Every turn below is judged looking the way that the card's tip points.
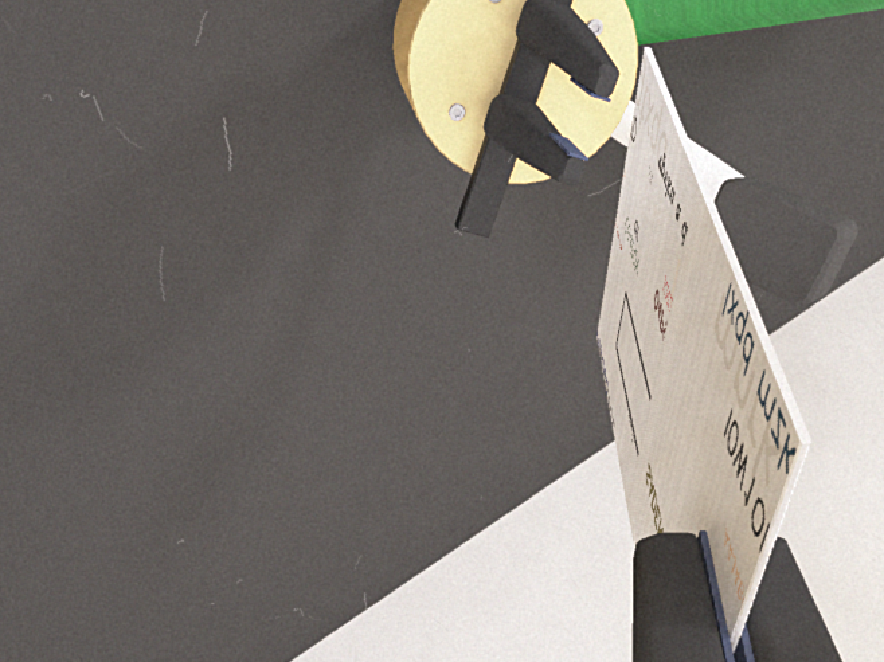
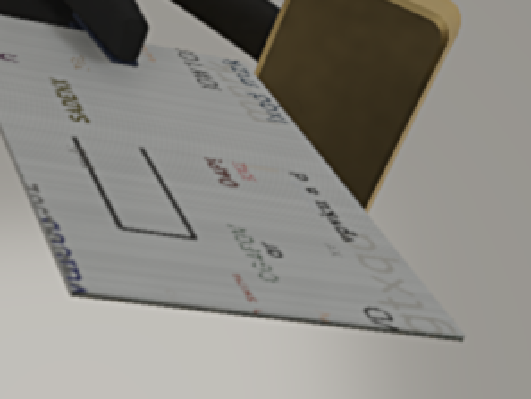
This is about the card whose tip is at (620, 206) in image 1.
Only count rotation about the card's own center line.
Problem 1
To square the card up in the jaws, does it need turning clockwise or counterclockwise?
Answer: counterclockwise

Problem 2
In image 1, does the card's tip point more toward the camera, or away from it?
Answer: away
